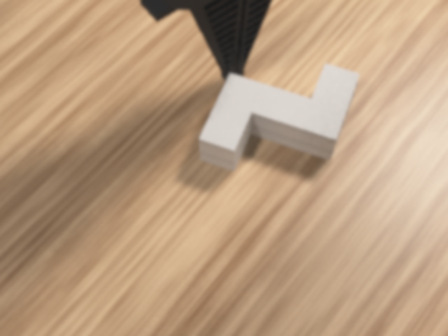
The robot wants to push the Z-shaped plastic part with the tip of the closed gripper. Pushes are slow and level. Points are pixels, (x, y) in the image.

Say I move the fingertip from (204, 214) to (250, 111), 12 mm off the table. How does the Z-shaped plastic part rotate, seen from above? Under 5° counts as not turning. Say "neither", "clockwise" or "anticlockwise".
clockwise
